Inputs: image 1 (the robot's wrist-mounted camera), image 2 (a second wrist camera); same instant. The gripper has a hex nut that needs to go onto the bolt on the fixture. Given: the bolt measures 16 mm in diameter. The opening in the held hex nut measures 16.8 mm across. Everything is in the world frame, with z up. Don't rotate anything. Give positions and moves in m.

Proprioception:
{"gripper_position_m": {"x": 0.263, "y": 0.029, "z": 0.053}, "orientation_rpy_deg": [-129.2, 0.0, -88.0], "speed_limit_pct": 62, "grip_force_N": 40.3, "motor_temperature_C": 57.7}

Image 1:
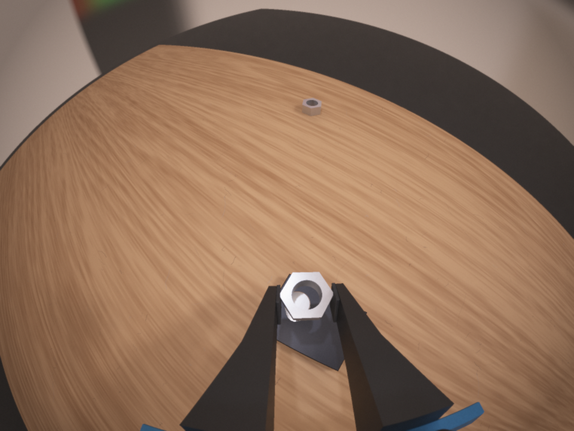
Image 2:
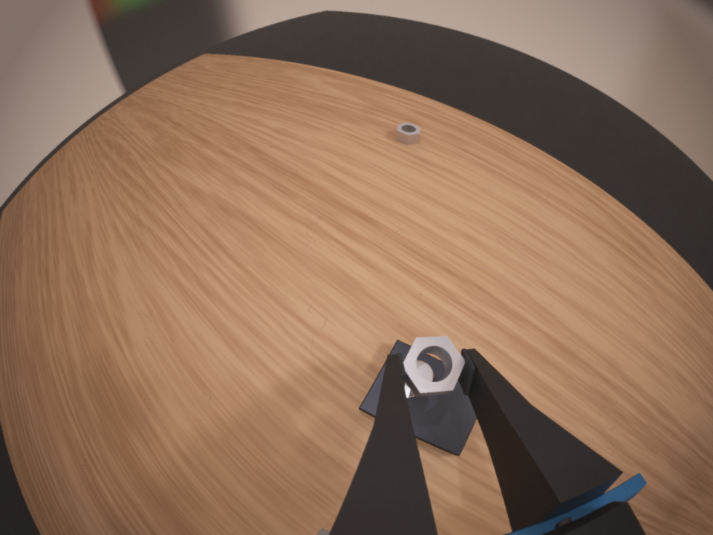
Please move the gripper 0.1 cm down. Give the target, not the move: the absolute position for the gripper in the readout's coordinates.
{"x": 0.263, "y": 0.029, "z": 0.052}
